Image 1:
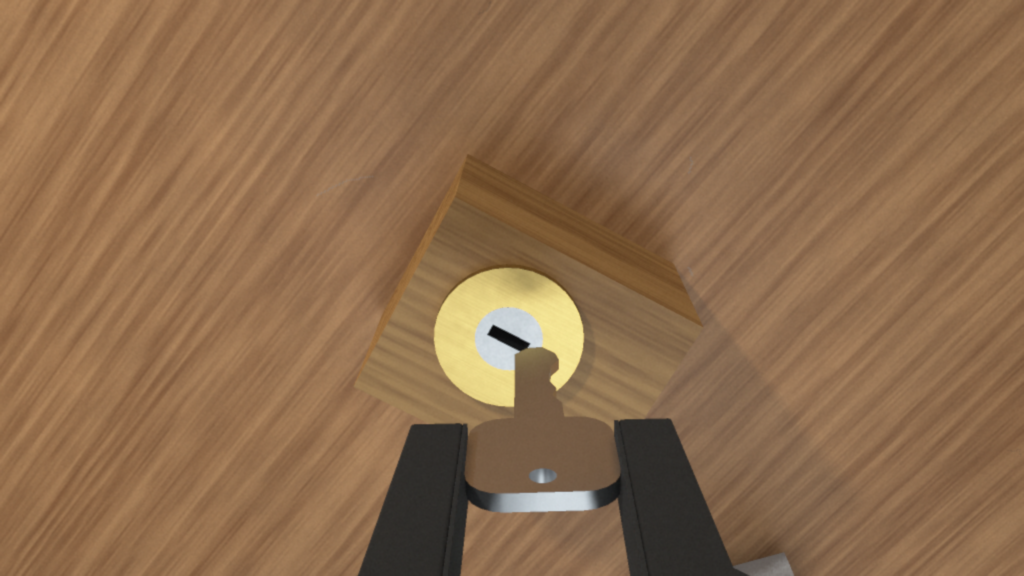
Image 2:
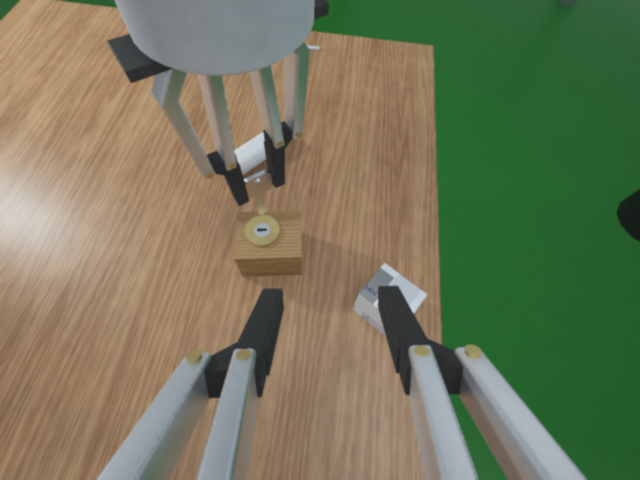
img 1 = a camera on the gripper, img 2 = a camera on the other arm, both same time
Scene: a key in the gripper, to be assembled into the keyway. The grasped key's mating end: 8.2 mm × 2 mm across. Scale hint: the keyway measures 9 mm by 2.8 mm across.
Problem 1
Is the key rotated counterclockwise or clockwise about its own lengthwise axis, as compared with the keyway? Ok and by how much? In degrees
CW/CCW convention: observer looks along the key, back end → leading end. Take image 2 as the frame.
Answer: 30° counterclockwise
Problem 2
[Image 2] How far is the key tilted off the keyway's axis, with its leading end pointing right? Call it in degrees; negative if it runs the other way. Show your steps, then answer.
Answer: Leading end at x=263, y=212
50 mm back along its center line: x=256, y=177
If it were straight, that would be at x=255, y=177
The difference has a component of 0.9 px right
At about 1.37 px/mm, that's 0.9 / 1.37 = 0.7 mm
Its back end leans asin(0.7 / 50) = 1° that way, so its leading end points left
=> -1
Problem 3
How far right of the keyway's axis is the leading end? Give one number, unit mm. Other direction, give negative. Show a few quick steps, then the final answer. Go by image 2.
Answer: Leading end at x=263, y=212, keyway at x=262, y=229
Gap along the axis ≈ 17.9 mm
Pushed straight in, it lands at x=265, y=223
Its miss has a component of 4.5 px right
Scale that way ≈ 1.11 px/mm
Offset = 4.5 / 1.11 = 4.1 mm
=> 4.1
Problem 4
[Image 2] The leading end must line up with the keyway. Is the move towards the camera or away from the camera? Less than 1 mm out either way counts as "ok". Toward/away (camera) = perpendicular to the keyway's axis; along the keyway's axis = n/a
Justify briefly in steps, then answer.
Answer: Image 2: leading end at x=263, y=212, keyway at x=262, y=229
Image 1: leading end at x=536, y=352, keyway at x=508, y=339
Let g be the gap along the axis, d the offset away from image 2's camera, and s the offset to the right in image 2
s ≈ 4.0 mm
In image 2 it looks 14.1 mm out along the axis: 0.5 g + 0.87 d - 0.01 s = 14.1
In image 1 it looks 2.2 mm out along the axis: 0.38 g - 0.9 d + 0.21 s = 2.2
Solving: g = 17.8 mm, d = 6.0 mm
=> towards
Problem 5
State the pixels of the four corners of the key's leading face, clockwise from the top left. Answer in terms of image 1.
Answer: x=529, y=347, x=542, y=347, x=542, y=356, x=529, y=357
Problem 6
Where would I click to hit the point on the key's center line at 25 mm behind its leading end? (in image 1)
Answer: x=539, y=412
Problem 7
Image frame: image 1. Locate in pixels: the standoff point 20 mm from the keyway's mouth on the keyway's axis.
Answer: x=506, y=379
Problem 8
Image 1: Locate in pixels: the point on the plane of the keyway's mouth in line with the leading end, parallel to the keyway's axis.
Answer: x=535, y=318
